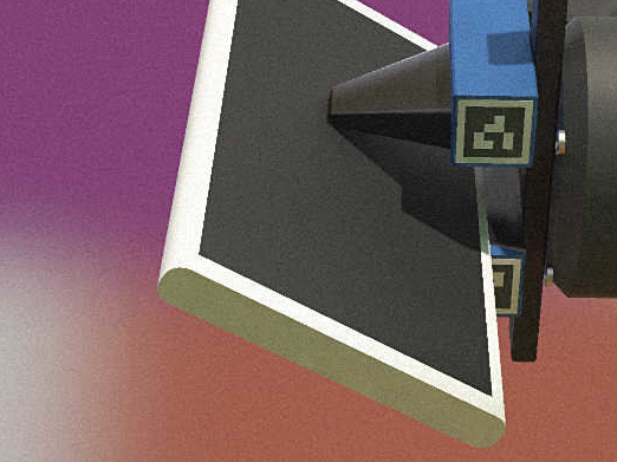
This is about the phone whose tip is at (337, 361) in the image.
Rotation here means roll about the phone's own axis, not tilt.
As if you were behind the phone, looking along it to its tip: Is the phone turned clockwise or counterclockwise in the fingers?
counterclockwise
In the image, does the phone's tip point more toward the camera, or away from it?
toward
